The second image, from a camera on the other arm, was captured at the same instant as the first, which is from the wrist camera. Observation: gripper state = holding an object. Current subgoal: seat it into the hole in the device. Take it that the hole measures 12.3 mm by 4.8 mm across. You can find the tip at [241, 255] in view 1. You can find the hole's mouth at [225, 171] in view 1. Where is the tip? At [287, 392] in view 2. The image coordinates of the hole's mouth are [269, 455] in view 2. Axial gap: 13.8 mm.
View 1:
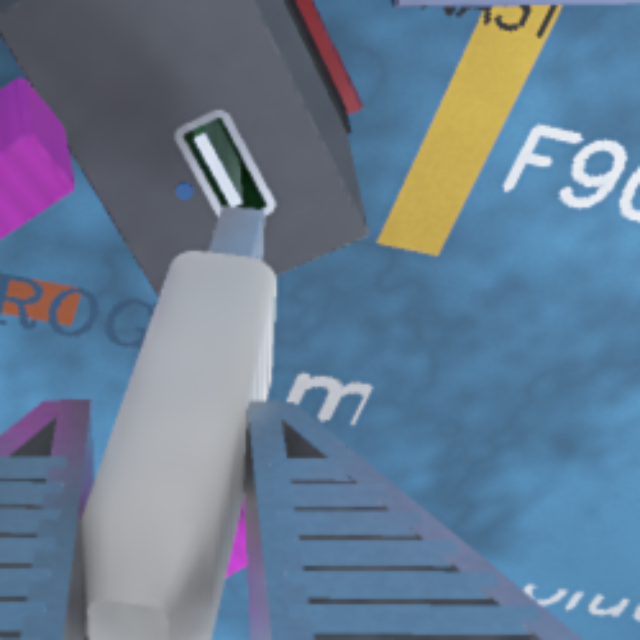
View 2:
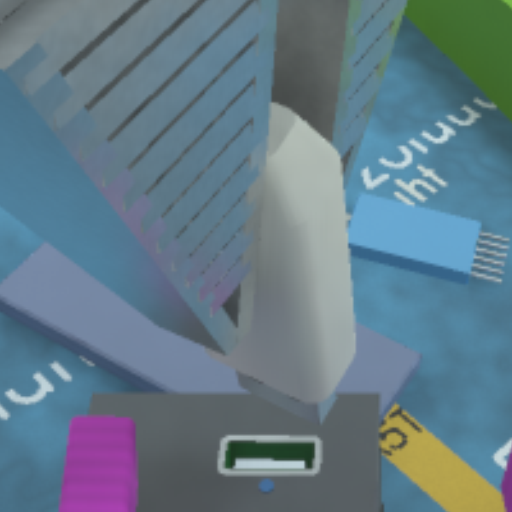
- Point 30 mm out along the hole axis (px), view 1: [232, 309]
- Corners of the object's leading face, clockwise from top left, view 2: [256, 359], [337, 398], [319, 427], [238, 387]
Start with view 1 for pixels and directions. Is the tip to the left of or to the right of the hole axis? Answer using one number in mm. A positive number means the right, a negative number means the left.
1.3
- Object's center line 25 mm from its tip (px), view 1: [198, 407]
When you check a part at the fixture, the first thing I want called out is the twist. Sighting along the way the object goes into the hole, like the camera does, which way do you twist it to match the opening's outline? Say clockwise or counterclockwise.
counterclockwise
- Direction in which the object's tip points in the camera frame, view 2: [0.28, 0.51, 0.82]
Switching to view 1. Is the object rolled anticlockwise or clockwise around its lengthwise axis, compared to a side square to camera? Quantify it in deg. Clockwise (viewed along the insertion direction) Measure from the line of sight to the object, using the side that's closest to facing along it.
Anticlockwise, 11.6 deg
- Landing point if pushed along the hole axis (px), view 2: [294, 456]
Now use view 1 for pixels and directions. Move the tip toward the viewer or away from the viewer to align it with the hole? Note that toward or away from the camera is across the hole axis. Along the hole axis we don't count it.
Toward
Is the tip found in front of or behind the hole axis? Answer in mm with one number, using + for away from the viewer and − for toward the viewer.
3.2
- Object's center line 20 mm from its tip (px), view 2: [272, 312]
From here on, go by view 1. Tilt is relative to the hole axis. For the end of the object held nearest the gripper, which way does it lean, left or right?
left
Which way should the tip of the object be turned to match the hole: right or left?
Left
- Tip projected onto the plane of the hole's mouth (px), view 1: [238, 196]
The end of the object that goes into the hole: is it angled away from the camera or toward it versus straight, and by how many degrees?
Toward the camera, 4.9°
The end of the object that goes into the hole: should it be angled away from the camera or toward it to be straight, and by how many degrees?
Away from the camera, 4.9°
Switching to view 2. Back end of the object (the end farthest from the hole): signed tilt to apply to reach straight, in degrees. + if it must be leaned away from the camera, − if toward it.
12.0°
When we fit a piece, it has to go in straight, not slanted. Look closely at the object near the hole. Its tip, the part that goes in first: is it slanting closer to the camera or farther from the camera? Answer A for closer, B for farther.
B
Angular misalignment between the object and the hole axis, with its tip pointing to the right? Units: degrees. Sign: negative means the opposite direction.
1.9
